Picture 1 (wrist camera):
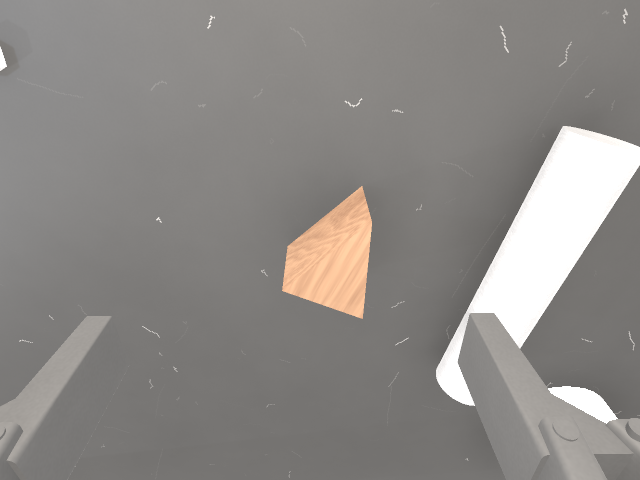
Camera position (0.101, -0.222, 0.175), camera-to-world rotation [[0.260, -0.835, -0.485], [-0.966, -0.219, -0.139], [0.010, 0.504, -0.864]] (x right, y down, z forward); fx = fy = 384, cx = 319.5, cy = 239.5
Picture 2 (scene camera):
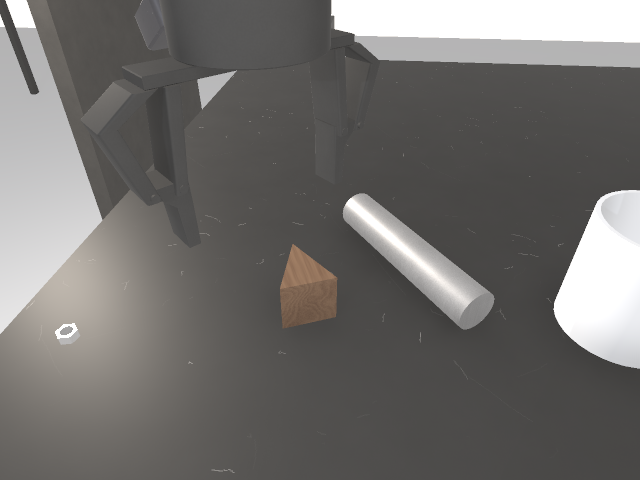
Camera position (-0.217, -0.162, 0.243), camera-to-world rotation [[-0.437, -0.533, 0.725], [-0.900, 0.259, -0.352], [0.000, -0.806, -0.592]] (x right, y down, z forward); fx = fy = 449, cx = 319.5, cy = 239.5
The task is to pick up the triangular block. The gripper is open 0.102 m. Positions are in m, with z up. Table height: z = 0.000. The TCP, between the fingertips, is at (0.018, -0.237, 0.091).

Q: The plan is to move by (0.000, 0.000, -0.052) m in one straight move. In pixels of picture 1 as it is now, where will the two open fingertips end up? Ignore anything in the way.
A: (176, 249) and (421, 248)

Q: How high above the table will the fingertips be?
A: 0.039 m

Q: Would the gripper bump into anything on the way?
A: No.
